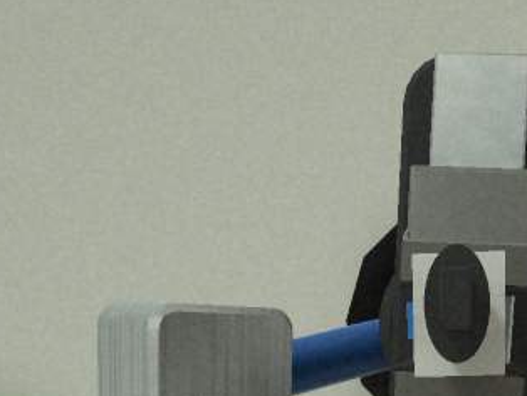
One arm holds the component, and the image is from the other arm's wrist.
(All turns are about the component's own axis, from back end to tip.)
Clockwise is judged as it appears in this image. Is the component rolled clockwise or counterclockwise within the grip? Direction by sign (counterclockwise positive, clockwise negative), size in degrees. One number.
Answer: 4
